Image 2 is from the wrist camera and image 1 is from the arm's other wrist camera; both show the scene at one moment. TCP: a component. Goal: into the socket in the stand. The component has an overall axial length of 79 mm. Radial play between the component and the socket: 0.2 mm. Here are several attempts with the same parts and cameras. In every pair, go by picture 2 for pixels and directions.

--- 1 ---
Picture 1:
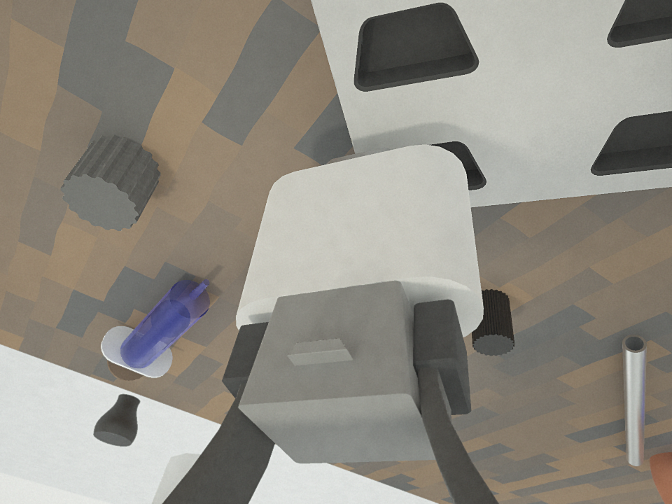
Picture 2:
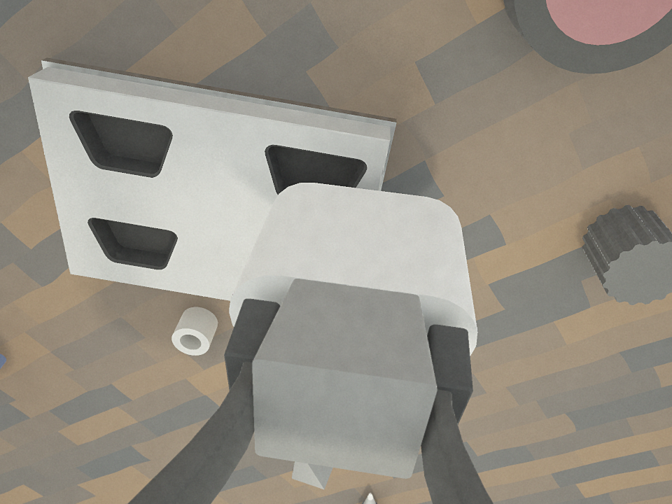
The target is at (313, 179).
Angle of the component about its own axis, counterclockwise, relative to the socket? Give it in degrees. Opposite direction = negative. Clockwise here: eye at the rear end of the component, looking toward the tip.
4

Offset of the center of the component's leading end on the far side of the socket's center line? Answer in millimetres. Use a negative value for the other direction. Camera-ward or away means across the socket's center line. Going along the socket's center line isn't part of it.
6.0

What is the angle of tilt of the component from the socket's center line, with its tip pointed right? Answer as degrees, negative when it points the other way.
2

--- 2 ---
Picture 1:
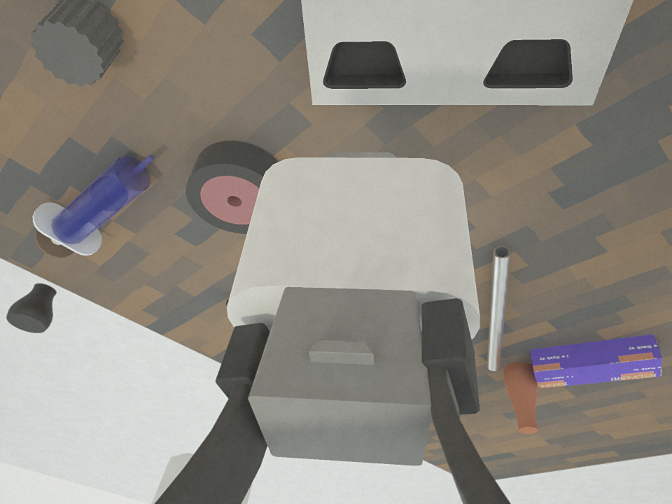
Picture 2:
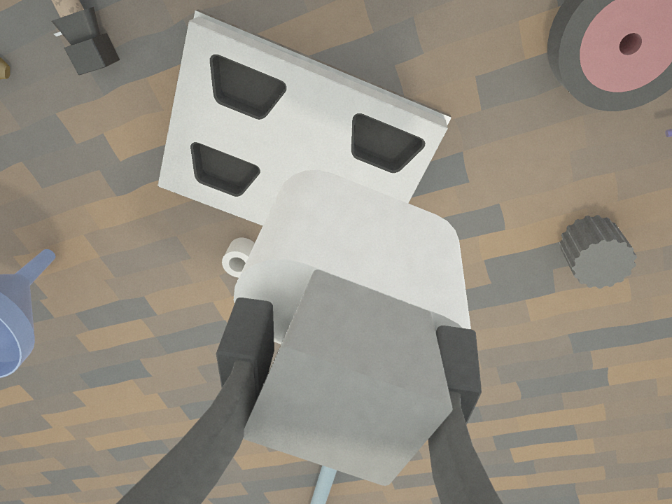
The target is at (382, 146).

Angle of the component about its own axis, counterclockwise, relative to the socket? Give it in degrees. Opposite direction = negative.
0

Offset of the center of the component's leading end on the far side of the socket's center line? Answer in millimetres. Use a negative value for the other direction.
-0.8

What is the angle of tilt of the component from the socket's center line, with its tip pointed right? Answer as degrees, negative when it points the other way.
1
